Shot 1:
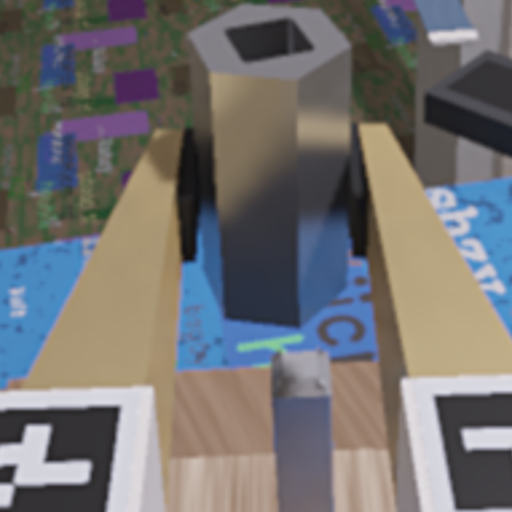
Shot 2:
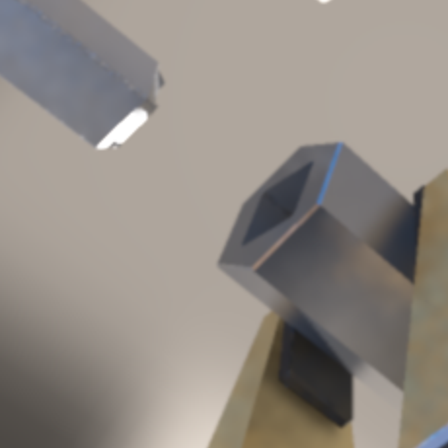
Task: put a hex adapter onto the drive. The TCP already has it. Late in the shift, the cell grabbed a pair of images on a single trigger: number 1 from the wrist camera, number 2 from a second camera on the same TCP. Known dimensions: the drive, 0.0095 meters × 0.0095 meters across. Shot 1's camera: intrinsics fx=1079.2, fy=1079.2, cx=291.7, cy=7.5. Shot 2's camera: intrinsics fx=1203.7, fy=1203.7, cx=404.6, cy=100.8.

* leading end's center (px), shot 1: (274, 281)
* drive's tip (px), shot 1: (299, 364)
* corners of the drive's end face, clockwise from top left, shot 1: (274, 348), (323, 345), (325, 381), (275, 384)
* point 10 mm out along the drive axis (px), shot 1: (297, 315)
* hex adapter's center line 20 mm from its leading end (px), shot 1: (271, 170)
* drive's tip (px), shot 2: (140, 115)
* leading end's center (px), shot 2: (277, 203)
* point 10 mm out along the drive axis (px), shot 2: (205, 165)
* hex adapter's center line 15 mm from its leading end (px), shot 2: (364, 276)
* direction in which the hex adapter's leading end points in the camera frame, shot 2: [-0.68, -0.64, -0.35]
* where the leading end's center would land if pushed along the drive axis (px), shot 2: (155, 107)
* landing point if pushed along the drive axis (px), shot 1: (279, 376)

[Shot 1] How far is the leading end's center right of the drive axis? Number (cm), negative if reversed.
-0.3

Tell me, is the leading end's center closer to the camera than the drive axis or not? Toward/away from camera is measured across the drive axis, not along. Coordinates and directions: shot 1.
yes

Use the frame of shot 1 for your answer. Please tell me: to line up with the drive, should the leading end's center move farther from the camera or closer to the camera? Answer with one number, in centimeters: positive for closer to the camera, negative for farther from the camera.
-0.2

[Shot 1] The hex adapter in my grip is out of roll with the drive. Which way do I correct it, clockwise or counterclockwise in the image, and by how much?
Clockwise, by 18°.

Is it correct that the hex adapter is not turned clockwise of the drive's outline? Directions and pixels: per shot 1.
Yes

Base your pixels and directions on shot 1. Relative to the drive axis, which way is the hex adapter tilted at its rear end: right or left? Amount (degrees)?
1 deg right

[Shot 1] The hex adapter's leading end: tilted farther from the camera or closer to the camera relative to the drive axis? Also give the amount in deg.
1 deg farther

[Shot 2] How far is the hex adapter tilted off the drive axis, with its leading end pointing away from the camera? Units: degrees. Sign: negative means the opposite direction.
1

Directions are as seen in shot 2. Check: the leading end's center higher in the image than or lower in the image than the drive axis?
higher

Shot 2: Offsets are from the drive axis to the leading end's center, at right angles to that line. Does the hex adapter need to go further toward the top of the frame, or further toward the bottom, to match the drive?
Further toward the bottom
